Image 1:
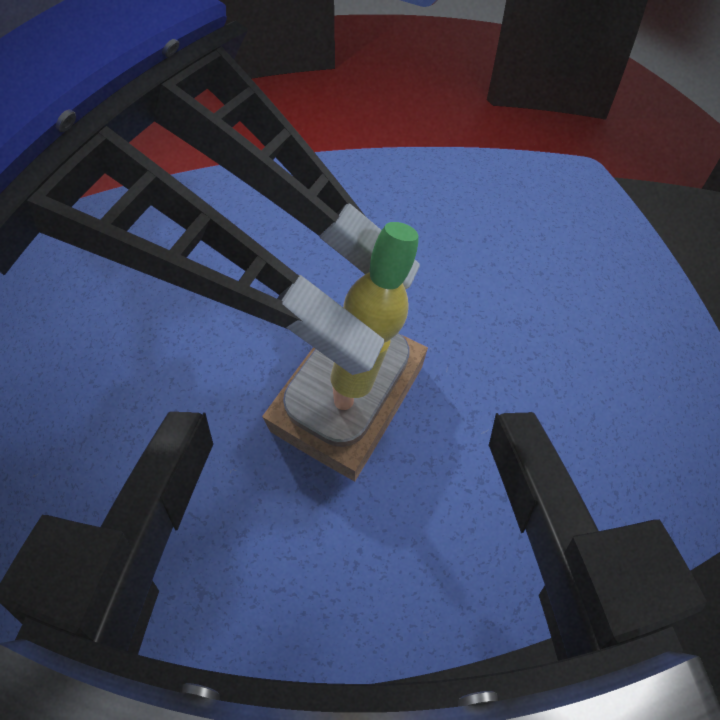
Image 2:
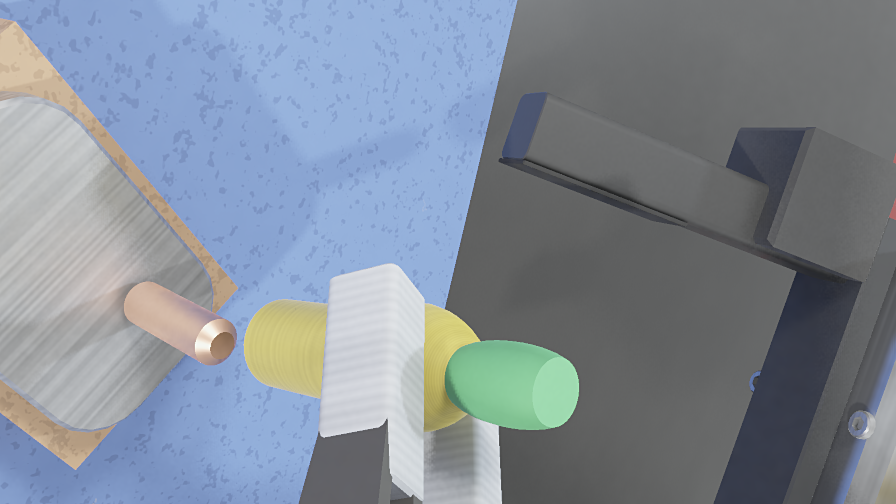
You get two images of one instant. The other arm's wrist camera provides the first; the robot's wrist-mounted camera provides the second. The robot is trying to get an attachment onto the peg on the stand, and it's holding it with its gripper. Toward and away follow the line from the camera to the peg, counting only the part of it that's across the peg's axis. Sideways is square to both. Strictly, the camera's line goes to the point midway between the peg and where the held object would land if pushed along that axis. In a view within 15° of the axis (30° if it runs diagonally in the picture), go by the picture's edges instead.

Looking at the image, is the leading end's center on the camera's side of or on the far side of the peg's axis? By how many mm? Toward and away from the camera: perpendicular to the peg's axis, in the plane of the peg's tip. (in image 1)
6.3 mm to the camera's side
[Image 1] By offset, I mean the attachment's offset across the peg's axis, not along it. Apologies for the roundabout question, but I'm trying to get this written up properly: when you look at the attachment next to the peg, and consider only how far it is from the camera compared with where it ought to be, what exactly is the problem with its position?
It's too close to the camera
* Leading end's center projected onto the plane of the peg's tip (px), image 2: (258, 331)
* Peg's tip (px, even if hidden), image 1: (342, 372)
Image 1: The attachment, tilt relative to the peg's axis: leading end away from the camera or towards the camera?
Towards
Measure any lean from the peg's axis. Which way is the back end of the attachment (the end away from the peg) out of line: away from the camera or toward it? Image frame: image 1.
Away from the camera
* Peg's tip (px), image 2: (222, 345)
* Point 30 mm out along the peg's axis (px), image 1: (340, 321)
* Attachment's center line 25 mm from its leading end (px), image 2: (380, 360)
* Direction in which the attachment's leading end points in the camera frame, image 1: [-0.21, 0.63, 0.75]
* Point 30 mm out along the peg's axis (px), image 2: (349, 415)
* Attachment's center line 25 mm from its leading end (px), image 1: (369, 327)
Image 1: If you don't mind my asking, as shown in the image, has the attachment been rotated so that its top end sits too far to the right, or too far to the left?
Its top end sits 11.8° too far to the right.
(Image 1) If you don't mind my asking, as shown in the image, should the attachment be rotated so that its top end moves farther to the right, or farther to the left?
Its top end should move 11.8° farther to the left.
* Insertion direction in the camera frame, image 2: [-0.73, -0.26, 0.63]
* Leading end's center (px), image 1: (351, 380)
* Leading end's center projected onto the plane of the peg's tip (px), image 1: (351, 389)
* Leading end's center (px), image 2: (282, 343)
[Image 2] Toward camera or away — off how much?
5.2 mm away from the camera.
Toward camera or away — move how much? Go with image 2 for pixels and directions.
5.2 mm toward the camera.
